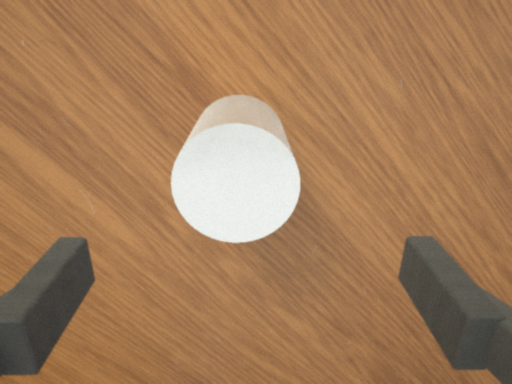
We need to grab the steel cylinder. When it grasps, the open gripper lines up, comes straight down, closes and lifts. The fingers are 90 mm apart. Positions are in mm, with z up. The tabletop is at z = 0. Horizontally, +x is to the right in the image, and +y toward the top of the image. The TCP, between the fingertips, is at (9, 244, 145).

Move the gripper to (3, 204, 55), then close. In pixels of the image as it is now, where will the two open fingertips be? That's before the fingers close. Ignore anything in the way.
(158, 228) and (318, 228)

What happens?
A finger catches its edge, and pushes it aside.

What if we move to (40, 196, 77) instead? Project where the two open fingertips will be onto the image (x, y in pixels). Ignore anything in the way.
(222, 262) and (396, 261)

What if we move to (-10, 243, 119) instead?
(67, 220) and (319, 219)

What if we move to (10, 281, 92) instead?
(132, 99) and (367, 100)

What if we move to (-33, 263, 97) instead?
(23, 147) and (255, 148)

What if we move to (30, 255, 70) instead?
(195, 148) and (387, 148)

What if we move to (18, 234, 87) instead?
(168, 204) and (369, 204)
